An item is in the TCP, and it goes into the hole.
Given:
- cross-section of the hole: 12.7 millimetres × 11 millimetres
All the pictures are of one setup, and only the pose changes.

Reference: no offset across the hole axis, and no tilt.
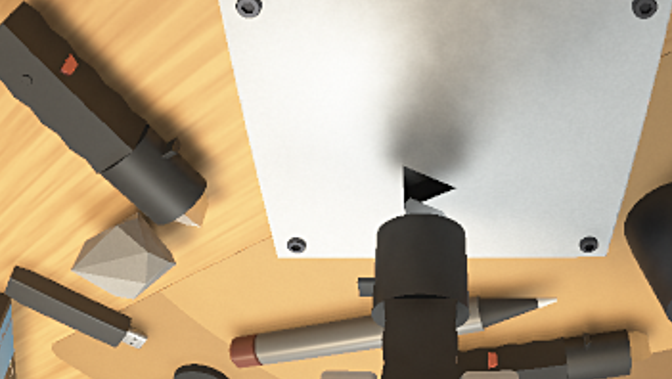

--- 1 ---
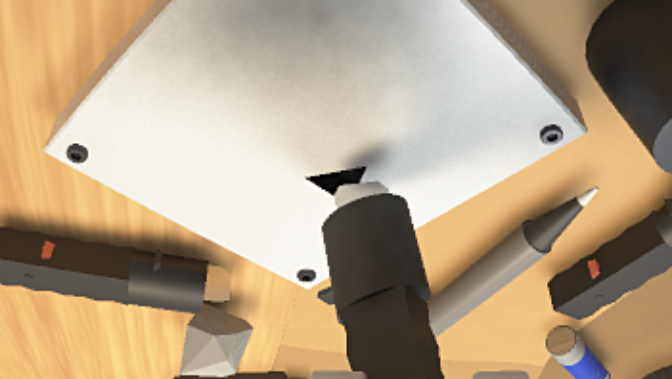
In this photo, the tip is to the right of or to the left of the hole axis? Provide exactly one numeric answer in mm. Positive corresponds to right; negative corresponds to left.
4

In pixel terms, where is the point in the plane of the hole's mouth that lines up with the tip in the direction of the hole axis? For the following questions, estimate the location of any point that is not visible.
(358, 174)

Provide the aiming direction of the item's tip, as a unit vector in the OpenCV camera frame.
[-0.21, -0.82, 0.54]

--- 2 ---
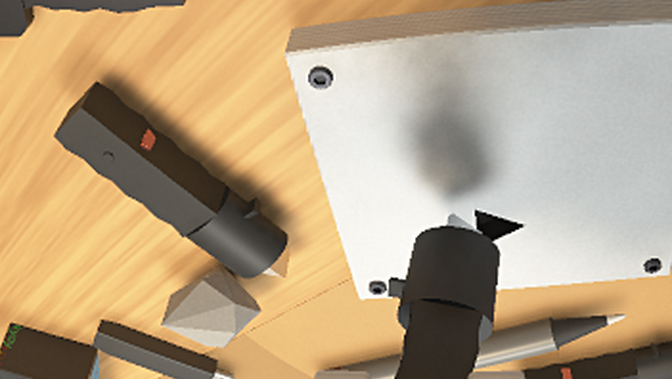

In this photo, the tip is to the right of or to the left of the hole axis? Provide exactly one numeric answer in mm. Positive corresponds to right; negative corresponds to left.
-7

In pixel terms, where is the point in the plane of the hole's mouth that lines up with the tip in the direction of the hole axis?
(459, 205)

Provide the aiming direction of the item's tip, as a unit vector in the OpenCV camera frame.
[0.17, -0.66, 0.73]

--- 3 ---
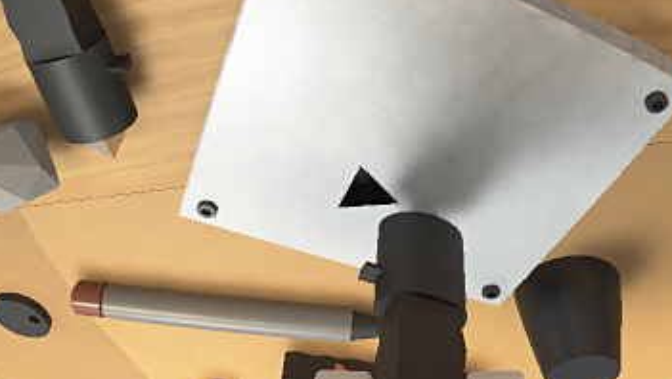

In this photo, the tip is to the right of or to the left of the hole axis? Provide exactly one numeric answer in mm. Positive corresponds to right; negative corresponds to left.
11

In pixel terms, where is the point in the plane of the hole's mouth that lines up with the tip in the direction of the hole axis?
(421, 206)

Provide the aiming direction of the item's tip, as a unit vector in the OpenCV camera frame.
[0.02, -0.73, 0.68]
